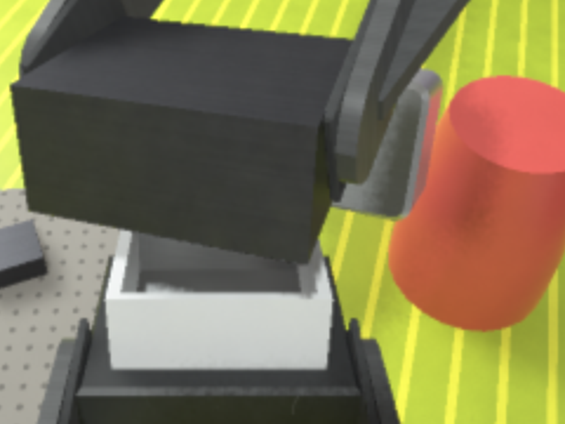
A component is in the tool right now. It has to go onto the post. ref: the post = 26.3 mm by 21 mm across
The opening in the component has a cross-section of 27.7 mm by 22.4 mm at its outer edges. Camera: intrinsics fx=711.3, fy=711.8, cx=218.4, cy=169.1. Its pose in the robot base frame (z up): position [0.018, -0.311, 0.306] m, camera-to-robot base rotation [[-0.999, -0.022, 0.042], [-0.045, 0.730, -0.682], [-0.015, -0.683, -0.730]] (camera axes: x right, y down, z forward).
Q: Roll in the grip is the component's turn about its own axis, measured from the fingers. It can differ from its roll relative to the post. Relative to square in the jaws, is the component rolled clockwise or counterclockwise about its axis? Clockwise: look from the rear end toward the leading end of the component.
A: counterclockwise
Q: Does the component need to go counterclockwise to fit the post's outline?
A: Yes
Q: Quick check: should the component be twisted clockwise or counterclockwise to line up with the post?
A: counterclockwise
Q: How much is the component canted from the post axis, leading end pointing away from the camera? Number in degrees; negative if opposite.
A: 0
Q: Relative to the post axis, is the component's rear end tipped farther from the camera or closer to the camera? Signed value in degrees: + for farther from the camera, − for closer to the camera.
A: 0
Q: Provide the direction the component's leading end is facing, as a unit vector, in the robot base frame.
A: [0.00, 0.33, -0.95]
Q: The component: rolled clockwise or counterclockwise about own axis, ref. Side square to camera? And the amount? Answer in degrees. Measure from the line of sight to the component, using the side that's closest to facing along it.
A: clockwise, 20°
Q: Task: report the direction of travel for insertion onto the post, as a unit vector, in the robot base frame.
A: [0.00, 0.33, -0.95]
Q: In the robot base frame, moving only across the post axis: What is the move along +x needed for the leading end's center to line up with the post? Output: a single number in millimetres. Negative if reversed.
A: -1.9
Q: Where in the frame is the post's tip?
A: x=218, y=248
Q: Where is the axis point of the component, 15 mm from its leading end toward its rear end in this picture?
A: x=201, y=62
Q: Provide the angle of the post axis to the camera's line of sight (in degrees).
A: 56°
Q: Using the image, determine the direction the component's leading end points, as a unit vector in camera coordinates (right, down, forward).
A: [0.00, 0.88, 0.47]
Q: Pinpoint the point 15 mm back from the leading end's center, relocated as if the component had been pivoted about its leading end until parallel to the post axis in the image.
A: x=201, y=62
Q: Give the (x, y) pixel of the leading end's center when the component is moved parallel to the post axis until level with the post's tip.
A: x=203, y=251
